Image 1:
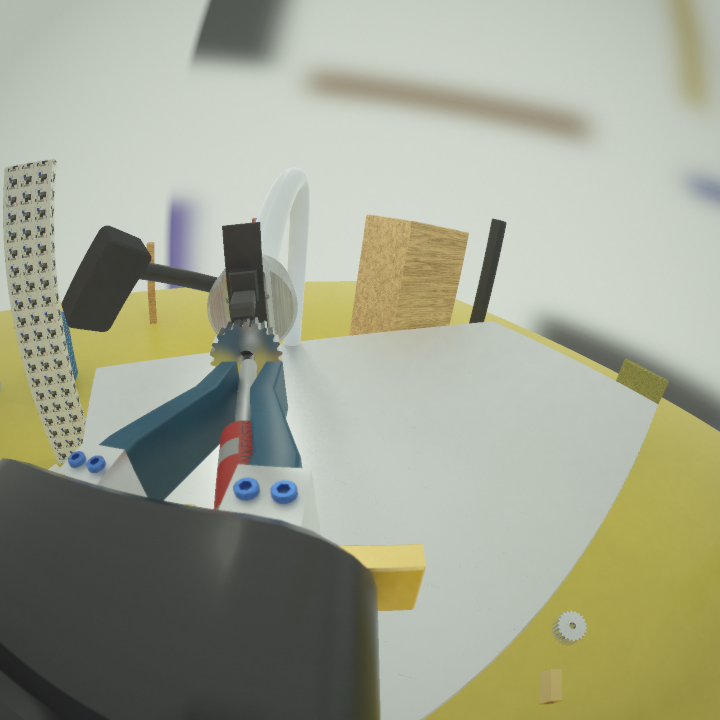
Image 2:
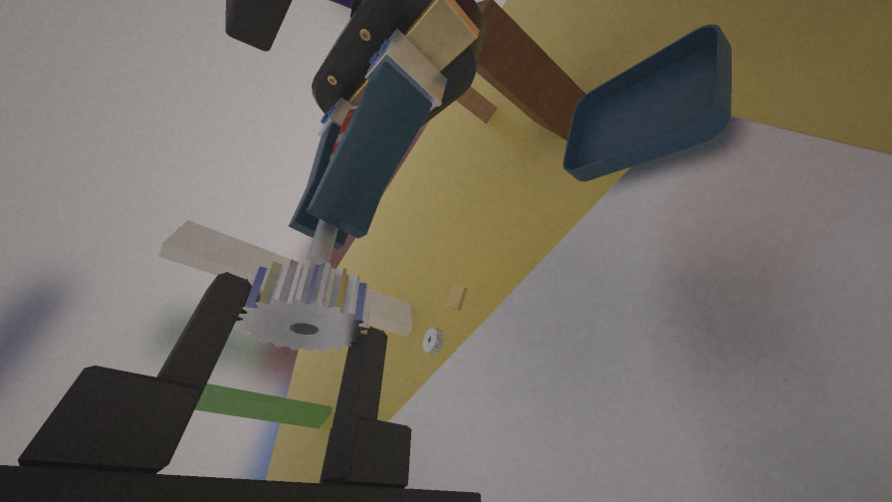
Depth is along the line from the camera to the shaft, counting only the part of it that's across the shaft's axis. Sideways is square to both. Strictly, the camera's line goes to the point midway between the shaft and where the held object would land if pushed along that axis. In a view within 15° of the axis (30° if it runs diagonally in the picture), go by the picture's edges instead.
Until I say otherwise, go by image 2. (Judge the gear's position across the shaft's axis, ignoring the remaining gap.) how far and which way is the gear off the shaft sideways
1.4 mm right
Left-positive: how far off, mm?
-1.4 mm
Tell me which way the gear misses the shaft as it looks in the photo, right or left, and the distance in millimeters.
Right, 1.4 millimeters
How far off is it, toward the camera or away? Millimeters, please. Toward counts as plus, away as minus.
+1.4 mm
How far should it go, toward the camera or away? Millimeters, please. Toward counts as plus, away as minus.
-1.4 mm
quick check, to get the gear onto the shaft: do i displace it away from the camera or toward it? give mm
away from the camera, 1.4 mm
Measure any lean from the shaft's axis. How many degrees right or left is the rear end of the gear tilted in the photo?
2° right.
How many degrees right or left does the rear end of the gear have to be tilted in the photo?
2° left.
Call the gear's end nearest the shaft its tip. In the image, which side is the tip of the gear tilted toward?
Left
